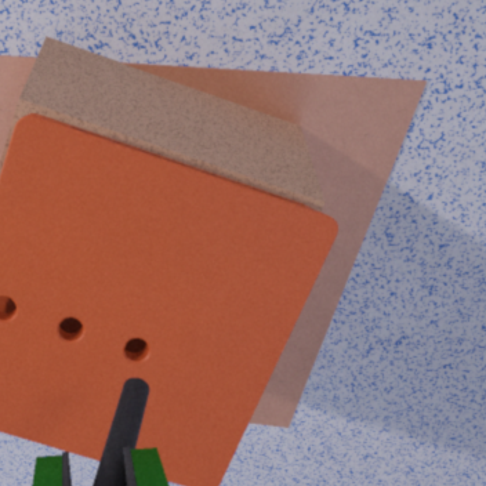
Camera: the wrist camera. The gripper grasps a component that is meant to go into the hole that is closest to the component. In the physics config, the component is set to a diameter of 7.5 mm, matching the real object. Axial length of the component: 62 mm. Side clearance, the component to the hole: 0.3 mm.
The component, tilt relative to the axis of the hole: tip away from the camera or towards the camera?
towards
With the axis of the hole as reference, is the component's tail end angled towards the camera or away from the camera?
away
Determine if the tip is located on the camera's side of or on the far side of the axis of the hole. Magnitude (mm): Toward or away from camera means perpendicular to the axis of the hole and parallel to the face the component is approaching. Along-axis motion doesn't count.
camera's side, 3 mm
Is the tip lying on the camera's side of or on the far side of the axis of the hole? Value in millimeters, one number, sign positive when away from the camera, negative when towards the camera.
-3
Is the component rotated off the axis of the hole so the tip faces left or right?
right
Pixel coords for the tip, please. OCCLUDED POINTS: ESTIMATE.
[137, 386]
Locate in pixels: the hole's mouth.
[136, 350]
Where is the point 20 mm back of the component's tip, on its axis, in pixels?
[124, 433]
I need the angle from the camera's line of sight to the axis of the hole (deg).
24°
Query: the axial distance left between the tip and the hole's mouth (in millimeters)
32 mm
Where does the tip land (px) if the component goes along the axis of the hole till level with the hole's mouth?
[126, 343]
